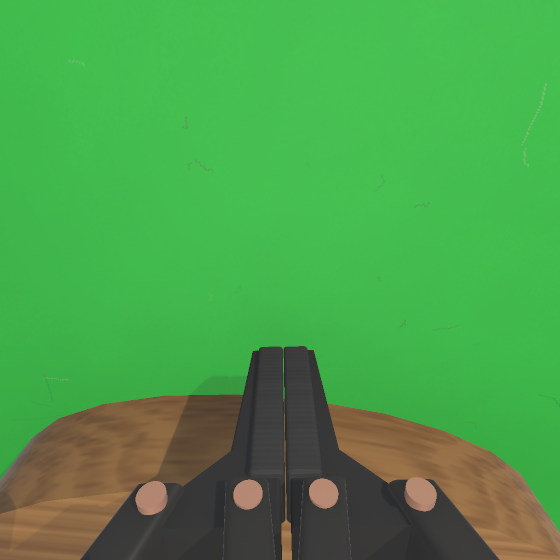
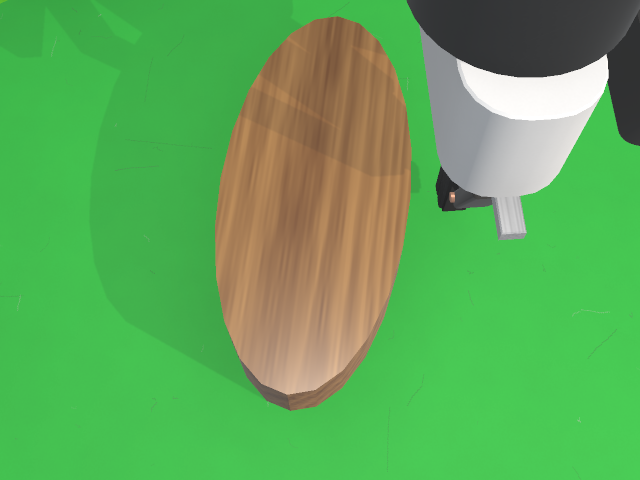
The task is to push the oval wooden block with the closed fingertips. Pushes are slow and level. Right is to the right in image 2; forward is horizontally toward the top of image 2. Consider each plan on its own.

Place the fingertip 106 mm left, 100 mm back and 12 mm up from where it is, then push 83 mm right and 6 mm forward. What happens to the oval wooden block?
It slides, and turns counterclockwise by about 30° (seen from above).

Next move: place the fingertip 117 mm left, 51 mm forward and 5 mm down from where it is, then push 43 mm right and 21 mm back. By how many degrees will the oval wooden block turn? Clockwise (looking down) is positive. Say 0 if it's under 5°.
12

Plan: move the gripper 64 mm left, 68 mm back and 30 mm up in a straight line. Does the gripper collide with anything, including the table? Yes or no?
Yes

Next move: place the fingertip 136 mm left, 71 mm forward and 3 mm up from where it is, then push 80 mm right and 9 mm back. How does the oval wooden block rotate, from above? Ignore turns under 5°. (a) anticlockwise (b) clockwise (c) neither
b

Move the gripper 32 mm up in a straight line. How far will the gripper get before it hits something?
All the way

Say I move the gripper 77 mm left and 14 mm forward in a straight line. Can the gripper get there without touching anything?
No.

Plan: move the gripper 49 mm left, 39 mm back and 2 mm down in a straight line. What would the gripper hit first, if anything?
The oval wooden block

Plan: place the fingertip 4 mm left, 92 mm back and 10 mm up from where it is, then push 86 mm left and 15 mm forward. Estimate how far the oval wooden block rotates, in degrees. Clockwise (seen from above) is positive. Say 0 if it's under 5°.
26

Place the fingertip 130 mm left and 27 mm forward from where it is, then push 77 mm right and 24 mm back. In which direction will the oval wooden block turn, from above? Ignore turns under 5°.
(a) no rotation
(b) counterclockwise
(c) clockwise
c

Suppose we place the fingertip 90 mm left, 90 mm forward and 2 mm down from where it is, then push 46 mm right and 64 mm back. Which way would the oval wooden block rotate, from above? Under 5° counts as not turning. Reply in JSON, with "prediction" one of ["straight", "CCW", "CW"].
{"prediction": "CW"}
